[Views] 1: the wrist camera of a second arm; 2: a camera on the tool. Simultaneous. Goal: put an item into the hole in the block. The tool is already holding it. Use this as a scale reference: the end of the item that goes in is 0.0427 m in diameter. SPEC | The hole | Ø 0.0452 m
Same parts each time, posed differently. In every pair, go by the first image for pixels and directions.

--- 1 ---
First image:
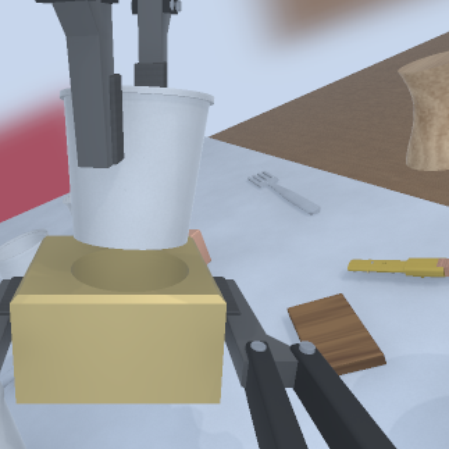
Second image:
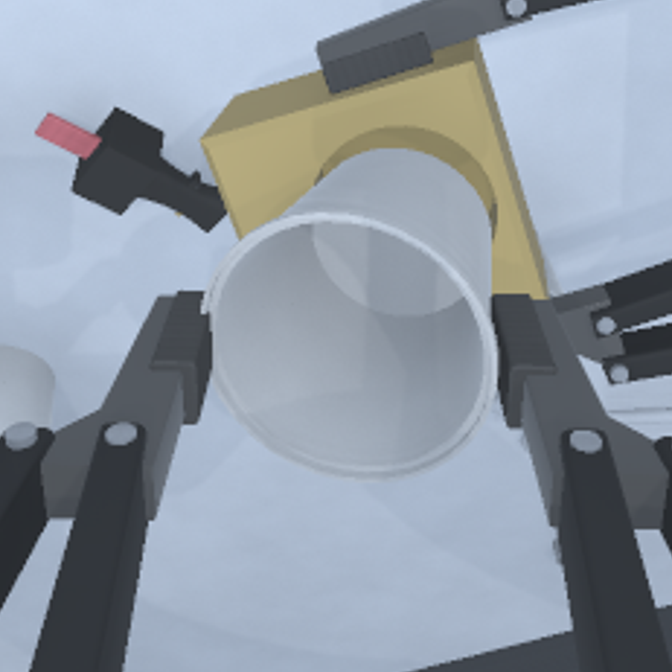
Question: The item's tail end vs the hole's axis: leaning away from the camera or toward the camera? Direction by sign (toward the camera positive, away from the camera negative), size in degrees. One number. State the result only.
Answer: -7
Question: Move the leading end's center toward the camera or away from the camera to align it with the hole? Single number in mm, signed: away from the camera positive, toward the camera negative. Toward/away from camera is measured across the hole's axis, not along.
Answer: -0.1
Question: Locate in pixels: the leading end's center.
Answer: (130, 237)
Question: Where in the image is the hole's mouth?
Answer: (129, 267)

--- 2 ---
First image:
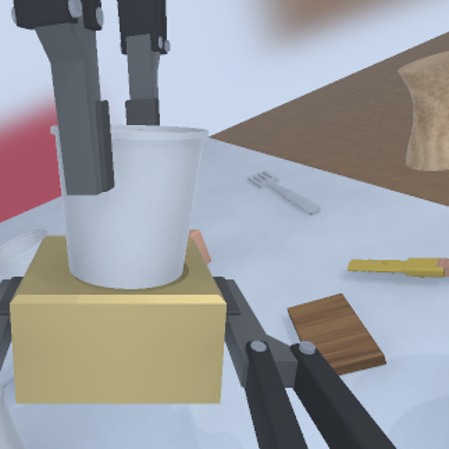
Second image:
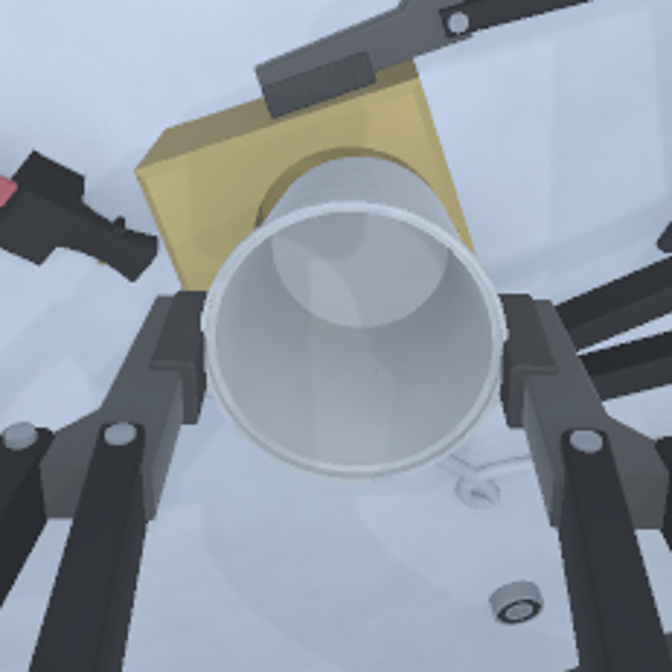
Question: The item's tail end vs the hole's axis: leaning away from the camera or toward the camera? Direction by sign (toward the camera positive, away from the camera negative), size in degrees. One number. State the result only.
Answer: -2
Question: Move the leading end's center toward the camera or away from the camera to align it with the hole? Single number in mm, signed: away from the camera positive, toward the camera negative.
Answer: 1.8
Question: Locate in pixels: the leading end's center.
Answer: (125, 266)
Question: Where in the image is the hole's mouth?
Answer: (129, 267)

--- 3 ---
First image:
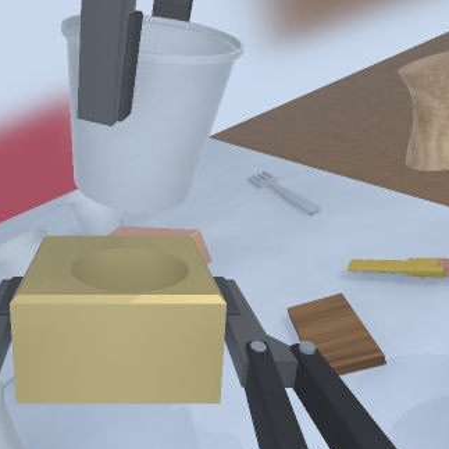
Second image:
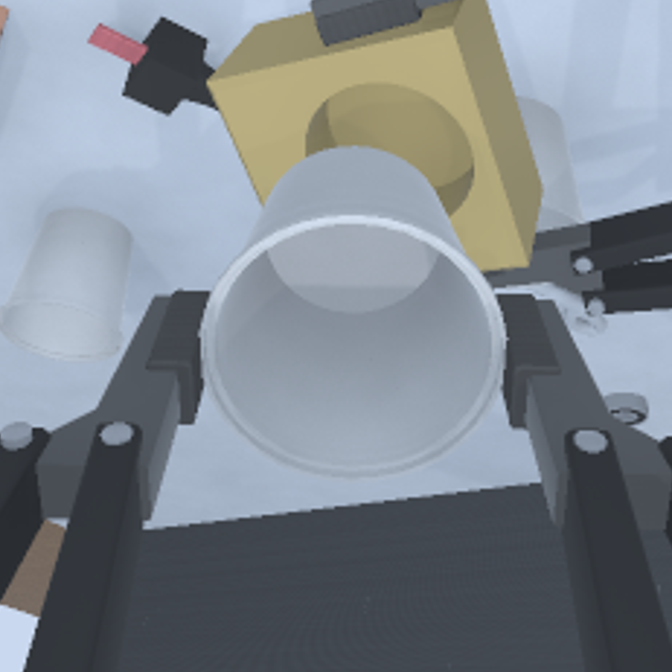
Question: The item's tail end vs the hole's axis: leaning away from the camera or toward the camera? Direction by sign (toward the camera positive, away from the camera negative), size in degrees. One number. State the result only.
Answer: 18
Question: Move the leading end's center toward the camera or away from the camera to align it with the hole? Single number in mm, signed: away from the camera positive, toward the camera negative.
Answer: 0.2
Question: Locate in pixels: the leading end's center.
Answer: (132, 180)
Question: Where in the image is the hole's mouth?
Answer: (129, 267)

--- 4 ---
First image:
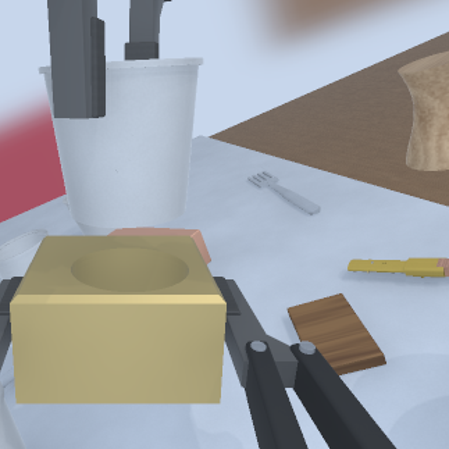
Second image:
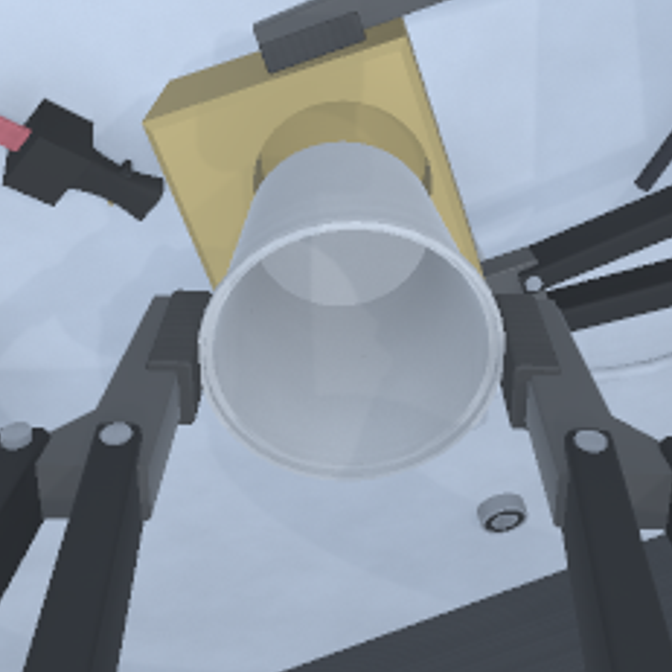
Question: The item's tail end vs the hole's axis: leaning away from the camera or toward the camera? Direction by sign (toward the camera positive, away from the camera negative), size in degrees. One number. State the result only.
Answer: 2
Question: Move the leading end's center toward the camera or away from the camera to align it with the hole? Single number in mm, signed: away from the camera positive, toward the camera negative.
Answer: -0.3
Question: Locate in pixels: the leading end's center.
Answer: (127, 209)
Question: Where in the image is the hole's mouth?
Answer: (129, 267)

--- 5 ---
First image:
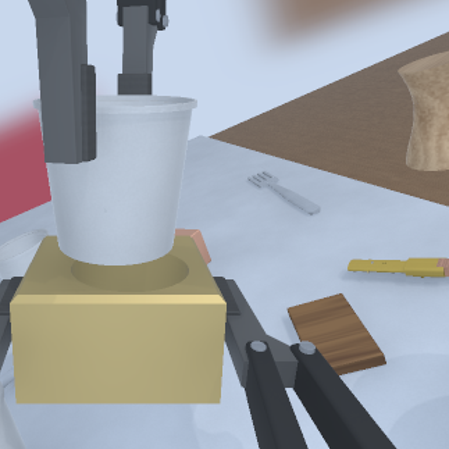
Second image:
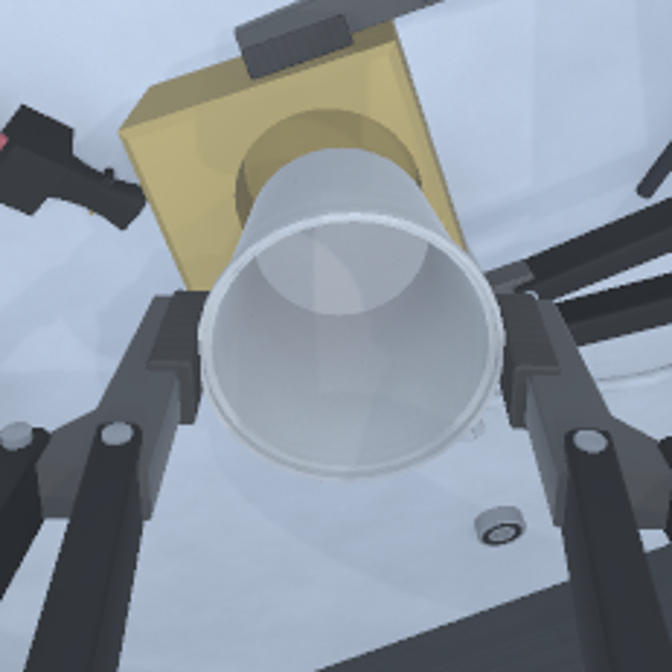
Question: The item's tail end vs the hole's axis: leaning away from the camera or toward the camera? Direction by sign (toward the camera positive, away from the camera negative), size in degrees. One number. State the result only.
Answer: 3
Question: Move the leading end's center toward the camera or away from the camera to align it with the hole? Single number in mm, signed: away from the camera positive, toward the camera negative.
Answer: 1.4
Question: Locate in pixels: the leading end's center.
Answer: (115, 241)
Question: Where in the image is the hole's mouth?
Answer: (129, 267)

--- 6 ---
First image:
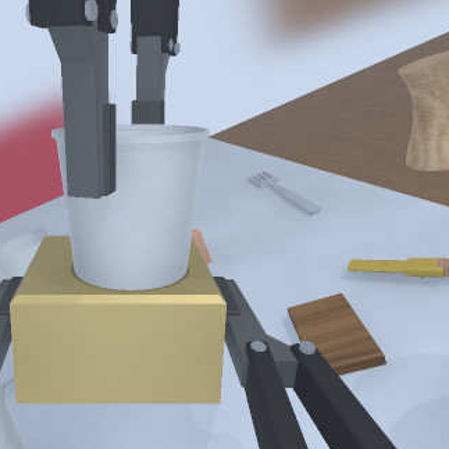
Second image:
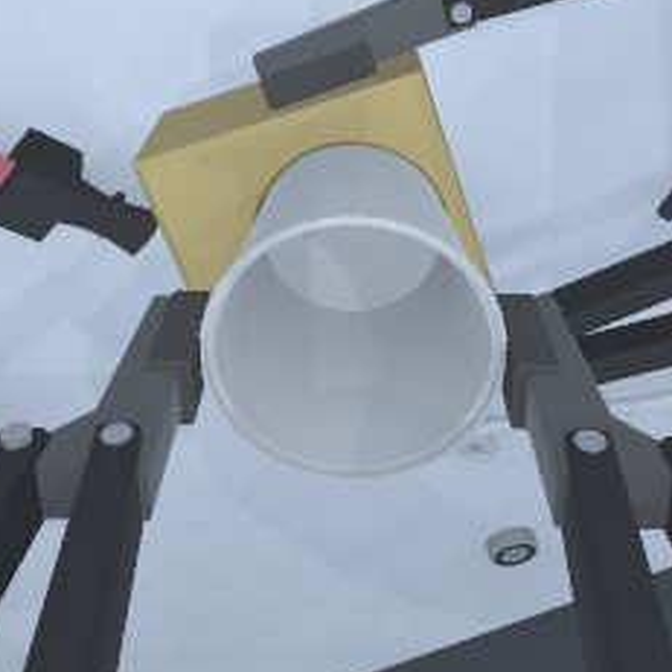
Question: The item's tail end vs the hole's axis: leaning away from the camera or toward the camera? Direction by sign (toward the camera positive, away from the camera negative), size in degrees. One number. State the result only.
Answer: 0
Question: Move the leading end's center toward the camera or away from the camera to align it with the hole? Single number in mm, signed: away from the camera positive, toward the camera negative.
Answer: 0.5
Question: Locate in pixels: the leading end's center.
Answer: (130, 267)
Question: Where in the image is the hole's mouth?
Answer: (129, 267)
